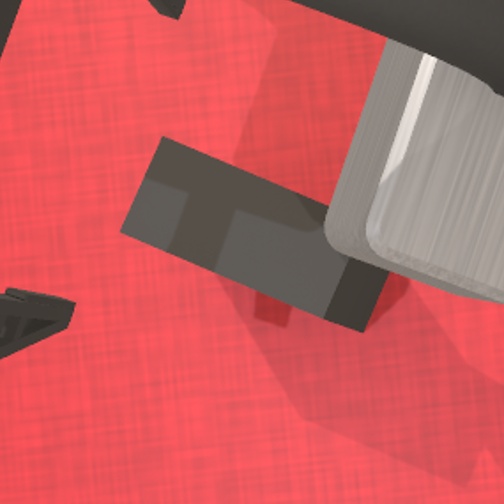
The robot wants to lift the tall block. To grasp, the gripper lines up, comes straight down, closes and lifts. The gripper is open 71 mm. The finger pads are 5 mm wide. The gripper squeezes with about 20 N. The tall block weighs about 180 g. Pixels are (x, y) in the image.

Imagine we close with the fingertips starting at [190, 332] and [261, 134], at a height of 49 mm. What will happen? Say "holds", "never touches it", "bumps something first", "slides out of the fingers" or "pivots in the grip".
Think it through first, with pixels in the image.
Way in: clear.
The fingers overlap it by 58 mm from their tips.
Width at the pads: 29 mm
Once gripped, the pads press on it head-on.
Weight: about 180 g
Center of mass: [277, 248], 19 mm horizontally from the middle of where it's gripped
The pads can hold that.
Answer: holds
